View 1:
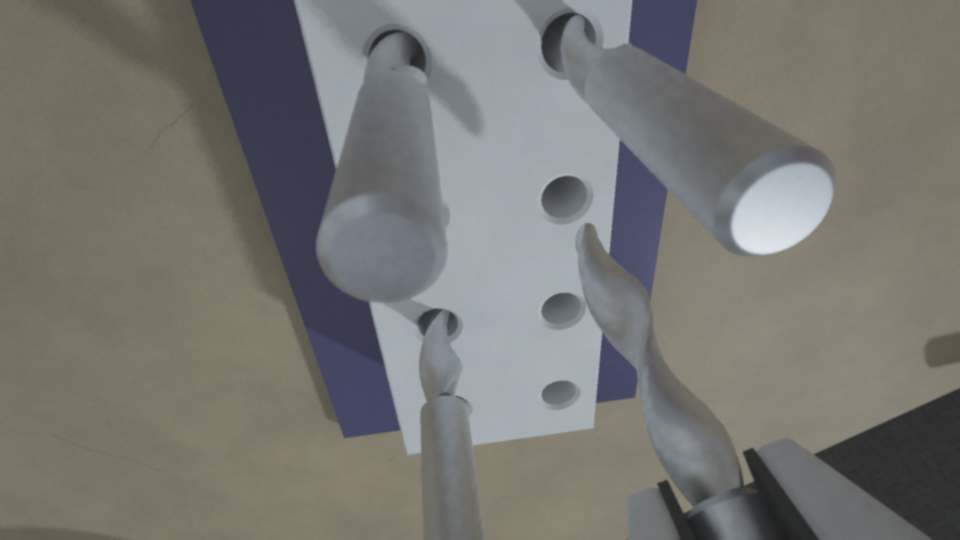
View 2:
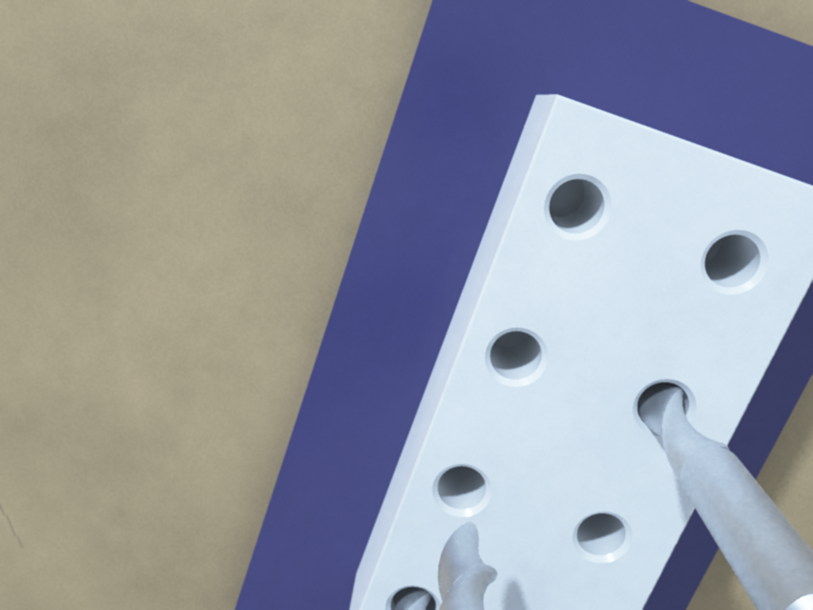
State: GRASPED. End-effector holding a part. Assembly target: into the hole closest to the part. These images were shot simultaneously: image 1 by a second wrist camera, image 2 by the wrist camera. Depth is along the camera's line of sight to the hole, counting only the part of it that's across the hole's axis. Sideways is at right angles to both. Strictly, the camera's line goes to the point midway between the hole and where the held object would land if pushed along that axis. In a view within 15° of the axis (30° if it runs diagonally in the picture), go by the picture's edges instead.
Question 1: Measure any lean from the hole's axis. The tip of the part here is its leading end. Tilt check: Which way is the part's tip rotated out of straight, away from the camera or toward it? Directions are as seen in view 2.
The tip is rotated 16° away from the camera.

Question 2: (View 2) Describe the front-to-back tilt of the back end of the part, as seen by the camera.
Leaning toward the camera

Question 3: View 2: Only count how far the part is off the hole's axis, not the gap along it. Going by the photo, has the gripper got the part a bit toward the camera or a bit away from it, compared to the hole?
A bit away from the camera, 1.3 mm.

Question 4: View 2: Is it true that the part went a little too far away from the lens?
Yes

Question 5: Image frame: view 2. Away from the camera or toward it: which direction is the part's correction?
Toward the camera.
